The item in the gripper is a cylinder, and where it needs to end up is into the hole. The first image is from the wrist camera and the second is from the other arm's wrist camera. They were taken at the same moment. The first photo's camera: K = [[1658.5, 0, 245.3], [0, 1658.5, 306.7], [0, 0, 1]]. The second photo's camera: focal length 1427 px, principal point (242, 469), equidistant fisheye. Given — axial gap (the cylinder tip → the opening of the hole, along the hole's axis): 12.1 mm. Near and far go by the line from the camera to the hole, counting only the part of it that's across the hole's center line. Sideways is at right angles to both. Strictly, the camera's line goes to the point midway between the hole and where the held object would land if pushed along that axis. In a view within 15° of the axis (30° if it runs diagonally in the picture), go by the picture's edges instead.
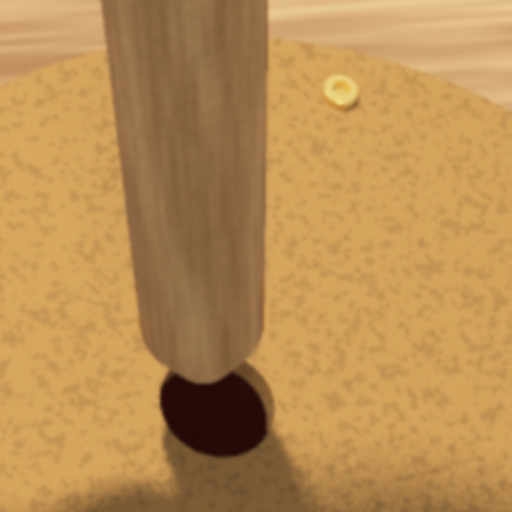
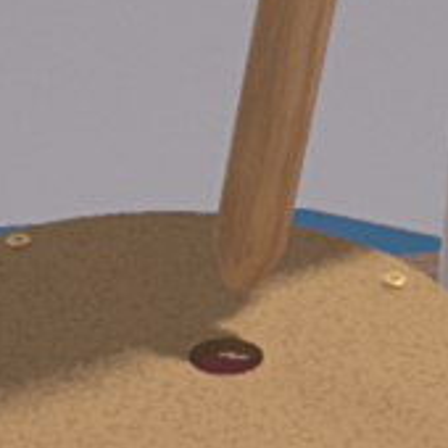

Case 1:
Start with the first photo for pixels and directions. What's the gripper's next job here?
Tilt the cylinder's rear end 12.4 degrees right and 5.1 degrees away from the camera, pivoting on its leading end. Shift the cylinder 3.4 mm right and 2.6 mm away from the camera. Then guide it straight in.
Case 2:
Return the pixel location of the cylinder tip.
(203, 356)
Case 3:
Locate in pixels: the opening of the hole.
(217, 403)
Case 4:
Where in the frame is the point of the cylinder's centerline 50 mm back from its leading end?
(187, 42)
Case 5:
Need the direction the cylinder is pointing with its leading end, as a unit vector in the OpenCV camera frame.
[0.00, 0.50, 0.87]
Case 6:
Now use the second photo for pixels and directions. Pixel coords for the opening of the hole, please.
(226, 356)
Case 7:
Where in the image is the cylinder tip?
(241, 284)
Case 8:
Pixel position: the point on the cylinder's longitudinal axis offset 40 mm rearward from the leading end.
(286, 53)
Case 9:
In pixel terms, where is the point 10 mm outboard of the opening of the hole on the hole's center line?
(225, 304)
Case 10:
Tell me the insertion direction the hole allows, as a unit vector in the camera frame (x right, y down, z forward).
[0.01, 0.82, 0.57]
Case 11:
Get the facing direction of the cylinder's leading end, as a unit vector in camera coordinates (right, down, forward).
[-0.18, 0.88, 0.45]
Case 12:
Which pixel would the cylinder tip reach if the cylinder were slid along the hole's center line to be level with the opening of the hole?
(241, 346)
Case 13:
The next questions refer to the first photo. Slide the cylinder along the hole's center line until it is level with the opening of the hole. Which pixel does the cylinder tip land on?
(180, 409)
